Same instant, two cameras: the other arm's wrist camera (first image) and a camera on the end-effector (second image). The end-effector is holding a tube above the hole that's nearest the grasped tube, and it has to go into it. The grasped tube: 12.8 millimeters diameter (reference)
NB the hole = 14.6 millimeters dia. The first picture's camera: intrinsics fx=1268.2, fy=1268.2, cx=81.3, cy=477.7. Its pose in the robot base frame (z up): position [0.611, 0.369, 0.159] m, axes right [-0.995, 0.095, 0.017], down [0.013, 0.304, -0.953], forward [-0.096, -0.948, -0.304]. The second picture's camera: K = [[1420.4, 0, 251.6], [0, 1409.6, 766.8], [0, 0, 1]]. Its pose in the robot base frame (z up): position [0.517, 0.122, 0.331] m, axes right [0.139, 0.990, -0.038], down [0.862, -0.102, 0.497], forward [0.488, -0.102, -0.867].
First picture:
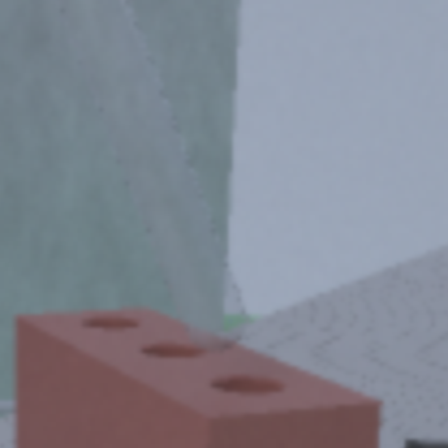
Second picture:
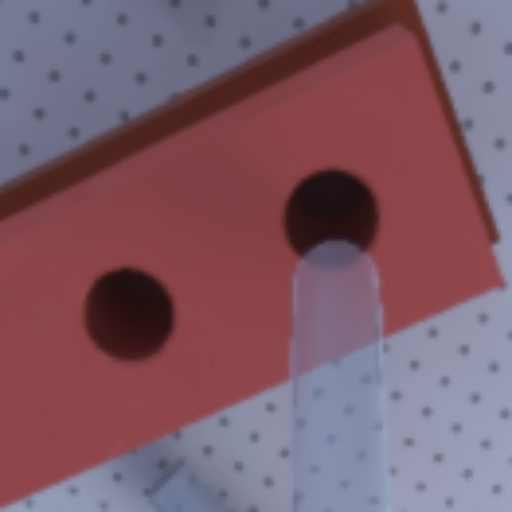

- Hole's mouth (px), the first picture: (247, 384)
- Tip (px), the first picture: (226, 347)
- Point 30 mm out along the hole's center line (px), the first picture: (256, 236)
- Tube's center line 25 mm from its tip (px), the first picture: (181, 232)
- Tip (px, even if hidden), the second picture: (335, 262)
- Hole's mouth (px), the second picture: (330, 220)
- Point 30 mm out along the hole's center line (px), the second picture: (333, 256)
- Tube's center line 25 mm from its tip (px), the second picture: (337, 366)
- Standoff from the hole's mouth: 7.7 mm
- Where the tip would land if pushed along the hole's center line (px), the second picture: (334, 253)
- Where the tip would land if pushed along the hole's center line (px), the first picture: (224, 384)
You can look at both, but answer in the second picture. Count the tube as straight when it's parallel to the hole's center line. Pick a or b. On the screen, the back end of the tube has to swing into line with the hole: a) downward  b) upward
b
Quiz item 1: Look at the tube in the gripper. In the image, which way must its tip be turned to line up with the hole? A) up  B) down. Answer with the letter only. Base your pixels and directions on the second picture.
B
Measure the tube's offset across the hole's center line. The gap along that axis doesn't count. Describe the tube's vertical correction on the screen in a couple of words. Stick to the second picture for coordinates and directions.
Move it up
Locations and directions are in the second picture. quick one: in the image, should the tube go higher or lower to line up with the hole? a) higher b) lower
a
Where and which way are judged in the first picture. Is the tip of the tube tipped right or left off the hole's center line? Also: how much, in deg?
23.2 degrees right
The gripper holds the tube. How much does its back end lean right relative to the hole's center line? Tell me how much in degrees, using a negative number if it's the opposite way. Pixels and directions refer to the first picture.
-23.2
